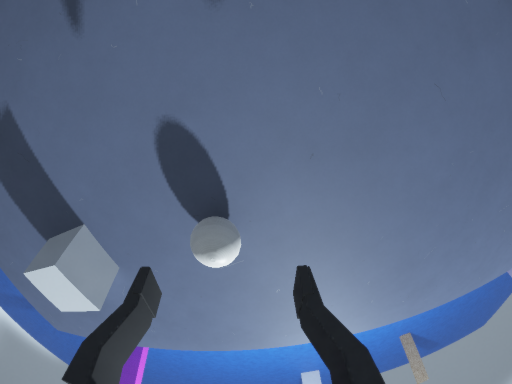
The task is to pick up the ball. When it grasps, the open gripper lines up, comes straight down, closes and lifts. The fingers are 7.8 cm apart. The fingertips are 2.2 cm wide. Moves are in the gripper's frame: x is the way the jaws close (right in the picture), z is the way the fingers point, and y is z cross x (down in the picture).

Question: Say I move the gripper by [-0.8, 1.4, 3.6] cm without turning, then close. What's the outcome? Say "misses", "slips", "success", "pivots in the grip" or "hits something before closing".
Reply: slips
